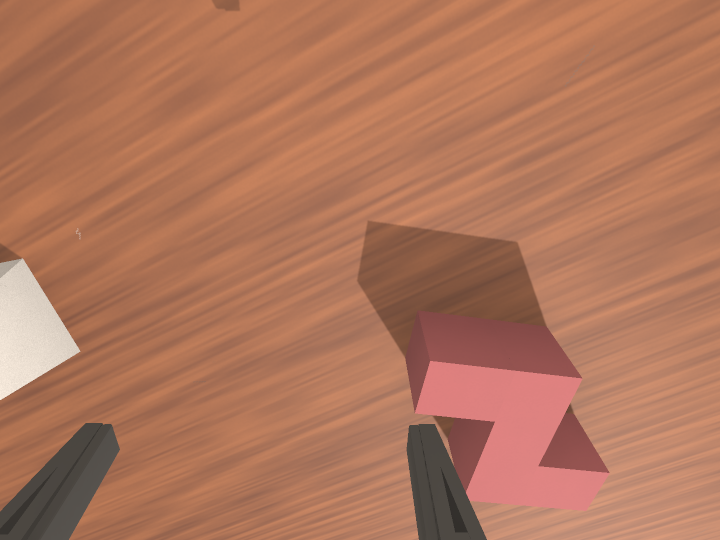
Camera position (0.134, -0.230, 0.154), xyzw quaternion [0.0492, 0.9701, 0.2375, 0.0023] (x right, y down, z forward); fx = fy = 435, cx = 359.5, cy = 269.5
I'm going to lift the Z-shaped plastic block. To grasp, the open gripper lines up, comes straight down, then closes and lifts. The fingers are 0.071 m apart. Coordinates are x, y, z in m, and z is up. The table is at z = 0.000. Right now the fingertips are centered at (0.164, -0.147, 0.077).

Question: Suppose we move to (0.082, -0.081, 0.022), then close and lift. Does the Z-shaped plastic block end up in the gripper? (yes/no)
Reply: yes
